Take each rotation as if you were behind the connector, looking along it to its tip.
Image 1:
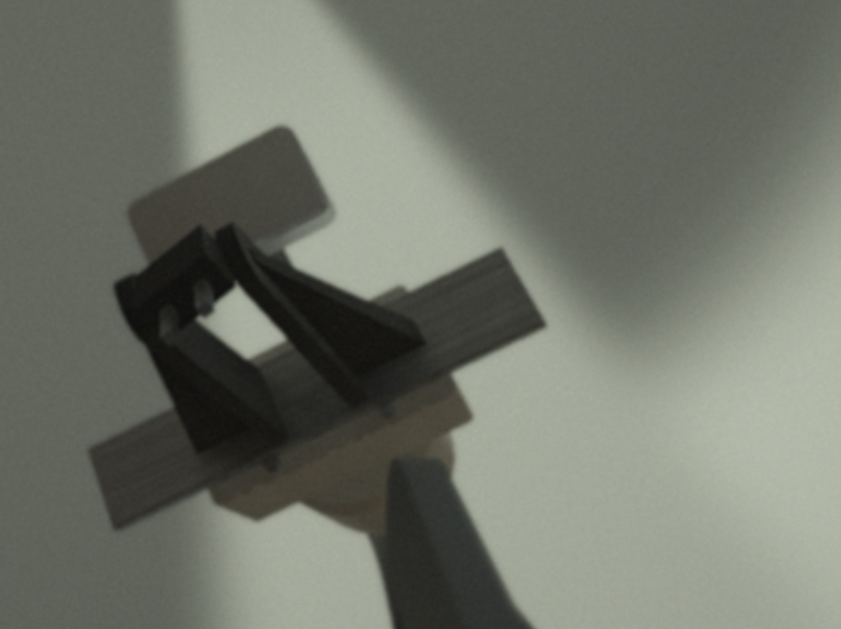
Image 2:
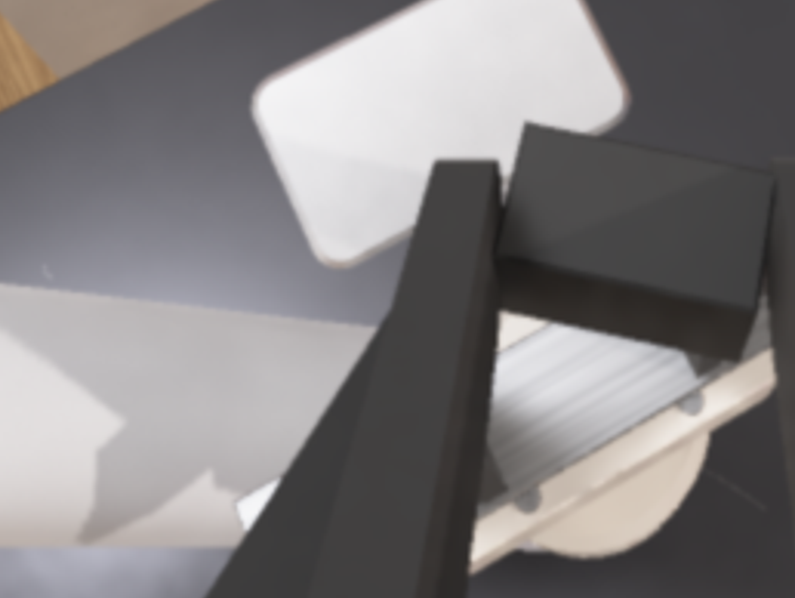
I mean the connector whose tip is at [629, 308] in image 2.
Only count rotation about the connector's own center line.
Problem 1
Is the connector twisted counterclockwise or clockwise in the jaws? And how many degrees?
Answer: clockwise, 11°
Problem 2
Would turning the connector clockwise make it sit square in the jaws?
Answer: no
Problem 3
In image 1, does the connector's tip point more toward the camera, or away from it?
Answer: toward
